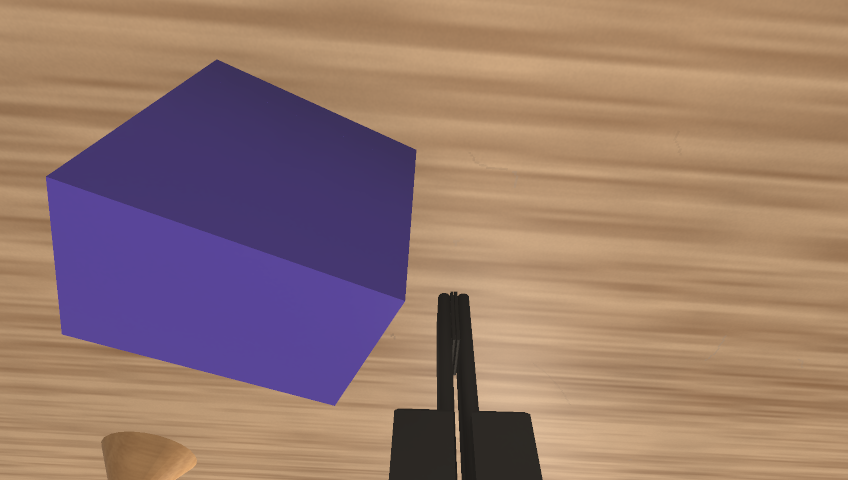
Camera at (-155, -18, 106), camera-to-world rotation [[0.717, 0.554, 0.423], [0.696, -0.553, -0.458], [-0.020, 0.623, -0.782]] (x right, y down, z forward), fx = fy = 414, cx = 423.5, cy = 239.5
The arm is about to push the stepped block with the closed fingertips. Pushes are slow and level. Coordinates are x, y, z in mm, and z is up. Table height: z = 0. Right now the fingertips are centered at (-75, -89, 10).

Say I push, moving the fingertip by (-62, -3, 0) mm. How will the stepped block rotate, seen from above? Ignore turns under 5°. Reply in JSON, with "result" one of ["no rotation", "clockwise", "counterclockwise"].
{"result": "no rotation"}
